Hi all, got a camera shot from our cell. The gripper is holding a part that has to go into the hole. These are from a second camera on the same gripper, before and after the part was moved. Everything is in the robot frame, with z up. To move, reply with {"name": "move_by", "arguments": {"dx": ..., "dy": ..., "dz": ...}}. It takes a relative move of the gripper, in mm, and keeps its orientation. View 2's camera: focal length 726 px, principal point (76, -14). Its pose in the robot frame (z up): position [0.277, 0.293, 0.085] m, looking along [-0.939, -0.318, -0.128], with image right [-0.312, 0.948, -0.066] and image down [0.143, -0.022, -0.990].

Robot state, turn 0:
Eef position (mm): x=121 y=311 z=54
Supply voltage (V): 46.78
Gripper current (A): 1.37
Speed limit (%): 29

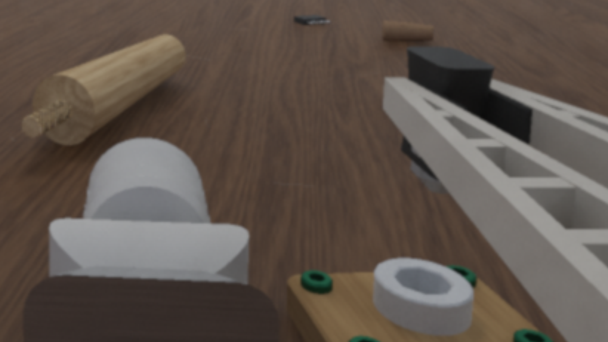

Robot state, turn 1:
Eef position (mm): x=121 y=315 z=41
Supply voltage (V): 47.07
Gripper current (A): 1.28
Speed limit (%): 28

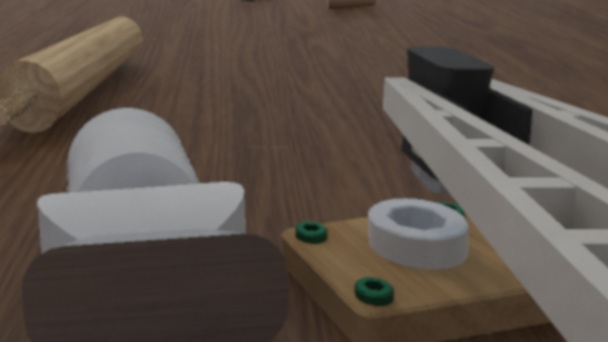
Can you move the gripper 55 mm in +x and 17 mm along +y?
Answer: {"name": "move_by", "arguments": {"dx": 55, "dy": 17, "dz": 0}}
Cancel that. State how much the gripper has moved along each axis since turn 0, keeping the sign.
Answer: x=0 y=4 z=-13
